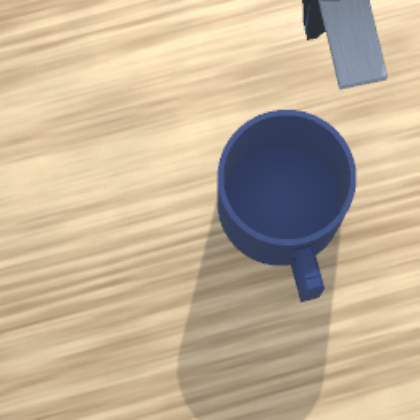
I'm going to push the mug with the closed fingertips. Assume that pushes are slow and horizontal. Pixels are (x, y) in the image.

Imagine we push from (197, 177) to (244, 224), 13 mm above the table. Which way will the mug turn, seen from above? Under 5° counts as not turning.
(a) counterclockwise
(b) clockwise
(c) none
a
